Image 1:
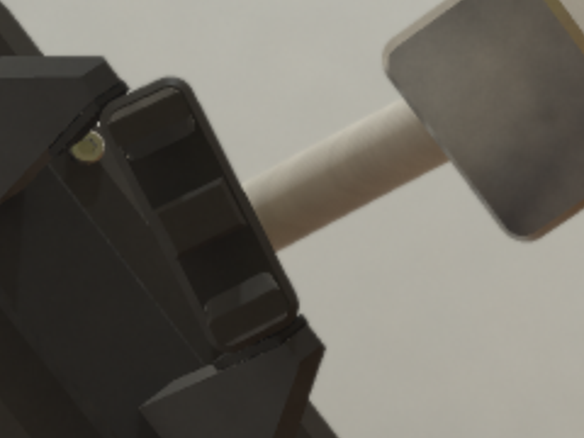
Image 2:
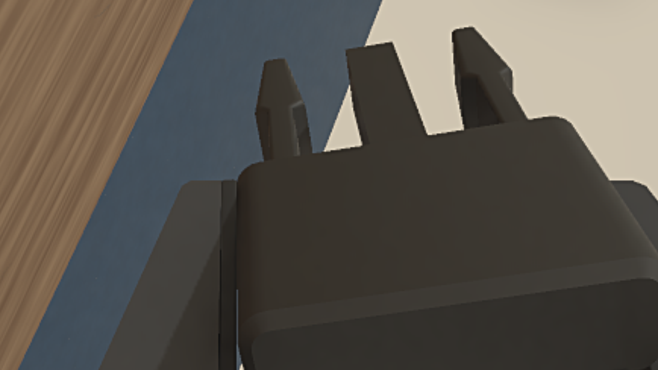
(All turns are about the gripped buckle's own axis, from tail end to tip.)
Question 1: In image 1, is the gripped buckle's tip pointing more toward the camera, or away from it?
Toward
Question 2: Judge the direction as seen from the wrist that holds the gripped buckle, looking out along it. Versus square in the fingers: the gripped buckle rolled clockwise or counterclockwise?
Counterclockwise
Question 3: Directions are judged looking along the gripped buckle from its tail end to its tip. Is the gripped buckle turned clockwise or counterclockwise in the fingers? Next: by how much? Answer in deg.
10° counterclockwise
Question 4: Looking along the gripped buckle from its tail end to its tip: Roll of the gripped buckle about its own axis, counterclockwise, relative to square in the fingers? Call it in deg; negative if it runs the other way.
10
